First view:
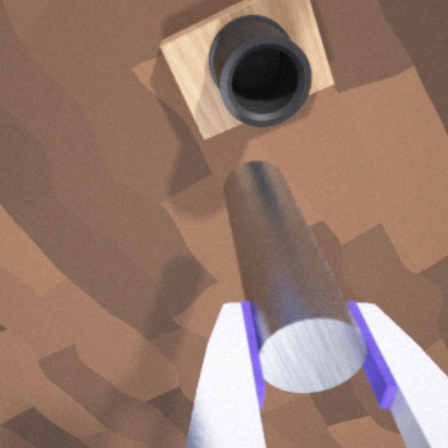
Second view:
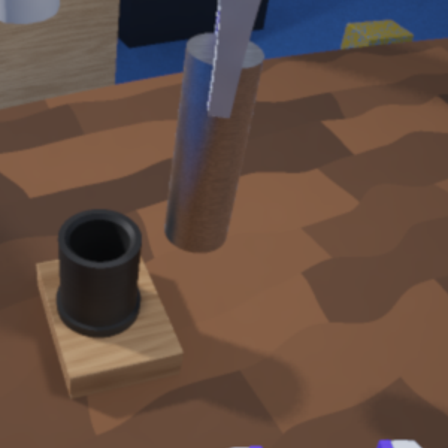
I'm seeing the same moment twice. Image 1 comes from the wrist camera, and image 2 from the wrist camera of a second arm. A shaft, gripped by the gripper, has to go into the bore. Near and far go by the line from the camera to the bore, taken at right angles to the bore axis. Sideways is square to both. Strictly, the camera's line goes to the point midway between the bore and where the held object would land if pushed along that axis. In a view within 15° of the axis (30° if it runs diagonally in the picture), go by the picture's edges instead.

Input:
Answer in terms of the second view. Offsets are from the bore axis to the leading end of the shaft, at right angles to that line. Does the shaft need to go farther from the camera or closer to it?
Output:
Farther from the camera, by 5.1 mm.

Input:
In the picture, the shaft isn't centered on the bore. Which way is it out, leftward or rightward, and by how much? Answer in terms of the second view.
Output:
Rightward, 38.8 mm

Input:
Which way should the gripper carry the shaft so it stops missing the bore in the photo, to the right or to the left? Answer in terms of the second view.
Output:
It should carry it to the left.

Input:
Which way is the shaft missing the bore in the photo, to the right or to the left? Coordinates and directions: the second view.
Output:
It's missing it to the right.
